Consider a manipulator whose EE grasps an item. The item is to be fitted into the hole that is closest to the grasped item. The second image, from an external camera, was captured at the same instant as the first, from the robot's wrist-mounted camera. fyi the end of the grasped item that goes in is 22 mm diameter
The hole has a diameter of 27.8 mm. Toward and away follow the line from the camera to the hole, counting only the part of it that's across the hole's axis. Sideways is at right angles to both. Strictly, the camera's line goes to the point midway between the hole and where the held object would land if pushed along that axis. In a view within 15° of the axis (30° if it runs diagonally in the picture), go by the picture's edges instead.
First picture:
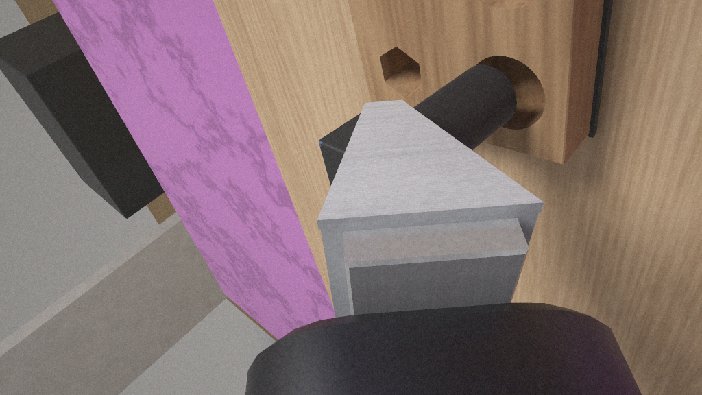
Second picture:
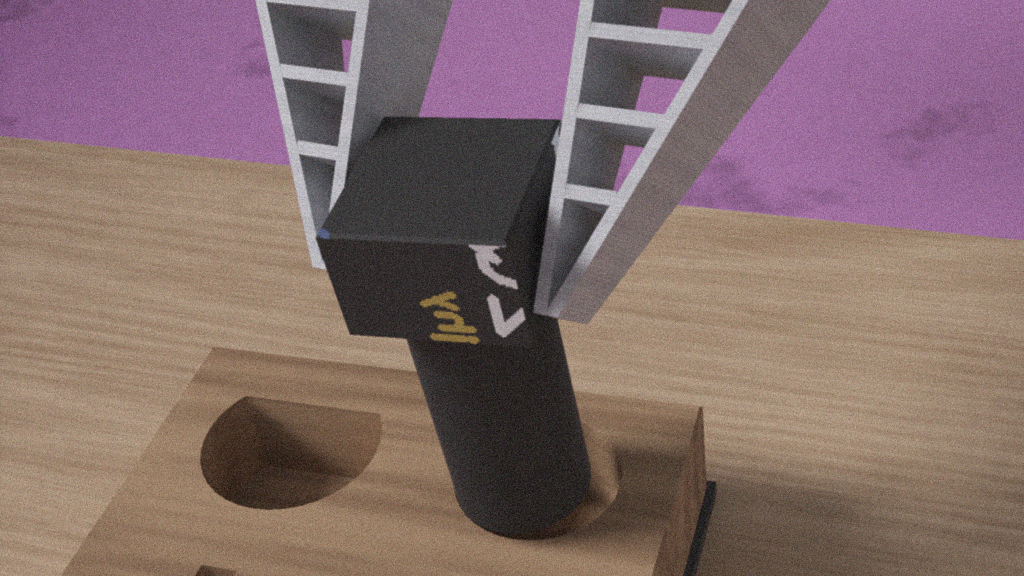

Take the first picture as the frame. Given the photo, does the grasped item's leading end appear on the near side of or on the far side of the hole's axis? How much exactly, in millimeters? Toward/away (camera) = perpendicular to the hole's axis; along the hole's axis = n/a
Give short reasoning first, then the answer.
The first picture: tip at [487, 95], hole at [505, 94]
The second picture: tip at [523, 479], hole at [537, 475]
Let g be the gap along the axis, d the offset away from the first picture's camera, and s the offset downward in the first picture
s ≈ -3.8 mm
In the first picture it looks 4.2 mm out along the axis: 0.67 g + 0.74 d + 0.01 s = 4.2
In the second picture it looks -0.2 mm out along the axis: 0.69 g - 0.64 d + 0.33 s = -0.2
Solving: g = 3.7 mm, d = 2.4 mm
So: 2.4 mm to the far side
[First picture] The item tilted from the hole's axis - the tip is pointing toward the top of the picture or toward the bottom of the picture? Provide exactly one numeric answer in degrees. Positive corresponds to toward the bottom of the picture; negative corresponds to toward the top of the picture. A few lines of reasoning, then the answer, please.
Tip at [487, 95]
20 mm back along its center line: [451, 123]
If it were straight, that would be at [454, 127]
The difference has a component of 5.0 px toward the top of the picture
At about 3.14 px/mm, that's 5.0 / 3.14 = 1.6 mm
Its rear end leans asin(1.6 / 20) = 5° that way, so its tip points toward the bottom of the picture
So: 5
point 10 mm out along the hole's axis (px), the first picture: [489, 109]
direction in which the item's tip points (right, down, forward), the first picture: [0.71, -0.54, 0.45]
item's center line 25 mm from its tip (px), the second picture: [493, 370]
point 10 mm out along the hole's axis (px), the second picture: [531, 432]
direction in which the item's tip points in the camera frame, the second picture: [0.18, 0.74, 0.65]
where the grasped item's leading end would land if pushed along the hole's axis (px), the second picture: [526, 495]
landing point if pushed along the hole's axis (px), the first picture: [493, 90]
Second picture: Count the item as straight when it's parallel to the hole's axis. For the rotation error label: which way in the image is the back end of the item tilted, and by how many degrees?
Left, 4°
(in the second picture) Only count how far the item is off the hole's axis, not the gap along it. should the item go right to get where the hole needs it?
yes
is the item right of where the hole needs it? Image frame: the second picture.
no
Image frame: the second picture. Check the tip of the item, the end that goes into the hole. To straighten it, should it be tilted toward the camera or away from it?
Toward the camera
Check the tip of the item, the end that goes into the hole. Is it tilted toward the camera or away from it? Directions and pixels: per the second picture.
Away from it
